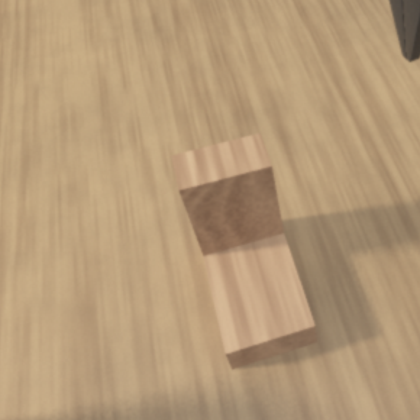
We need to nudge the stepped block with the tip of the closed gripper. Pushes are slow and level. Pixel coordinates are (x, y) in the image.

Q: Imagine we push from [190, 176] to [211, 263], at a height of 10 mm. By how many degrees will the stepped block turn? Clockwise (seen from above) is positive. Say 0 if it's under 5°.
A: -35

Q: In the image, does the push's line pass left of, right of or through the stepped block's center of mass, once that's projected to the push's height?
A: Left of it

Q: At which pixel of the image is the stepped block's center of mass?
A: [243, 242]

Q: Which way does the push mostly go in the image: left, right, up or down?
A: down
